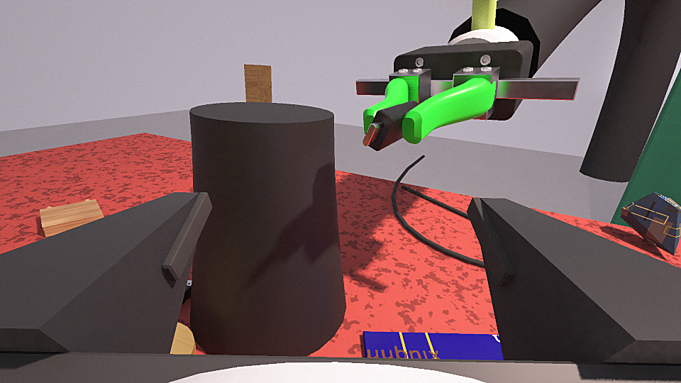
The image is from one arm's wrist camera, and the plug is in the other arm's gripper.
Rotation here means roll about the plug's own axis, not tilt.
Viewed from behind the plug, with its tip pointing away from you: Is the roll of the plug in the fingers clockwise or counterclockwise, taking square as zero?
Counterclockwise
